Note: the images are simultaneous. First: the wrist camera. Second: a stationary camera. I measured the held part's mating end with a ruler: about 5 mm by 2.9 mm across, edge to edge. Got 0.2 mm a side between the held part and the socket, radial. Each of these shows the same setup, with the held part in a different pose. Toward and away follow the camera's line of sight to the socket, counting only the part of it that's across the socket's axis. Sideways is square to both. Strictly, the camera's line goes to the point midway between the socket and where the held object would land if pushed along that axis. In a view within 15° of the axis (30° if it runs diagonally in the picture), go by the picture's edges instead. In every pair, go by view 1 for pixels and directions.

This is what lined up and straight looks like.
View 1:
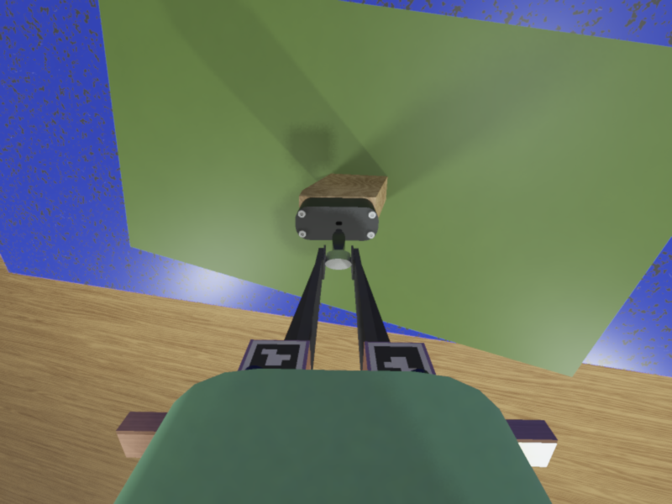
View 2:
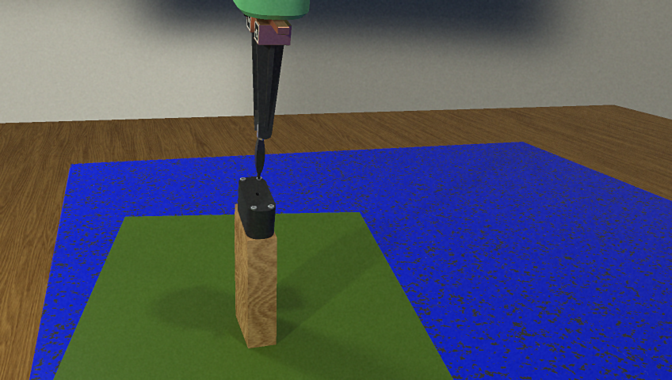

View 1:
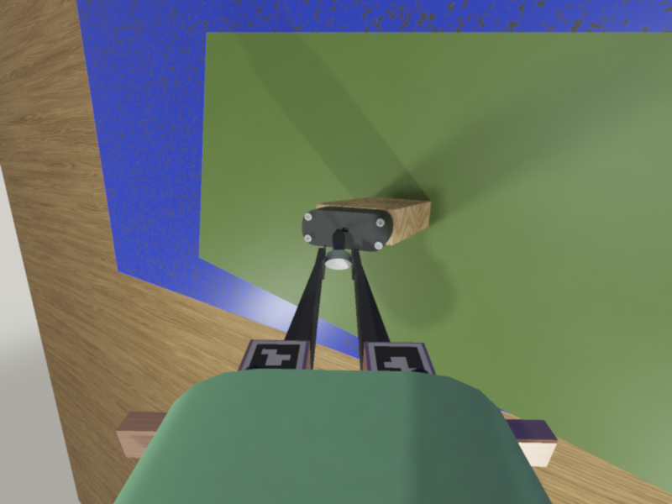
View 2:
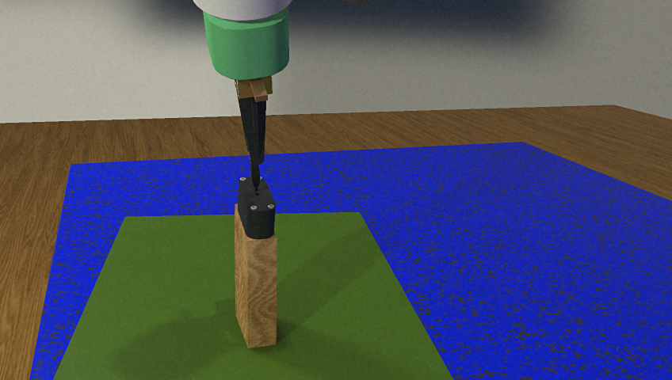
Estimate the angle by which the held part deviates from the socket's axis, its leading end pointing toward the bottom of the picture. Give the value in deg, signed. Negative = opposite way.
-16.6

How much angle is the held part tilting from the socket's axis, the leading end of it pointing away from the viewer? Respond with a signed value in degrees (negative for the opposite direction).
+9.5

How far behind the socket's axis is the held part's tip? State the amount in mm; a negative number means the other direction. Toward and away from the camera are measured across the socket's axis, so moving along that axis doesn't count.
+4
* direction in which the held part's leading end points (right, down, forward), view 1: [0.01, -0.39, 0.92]
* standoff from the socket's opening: 2 mm
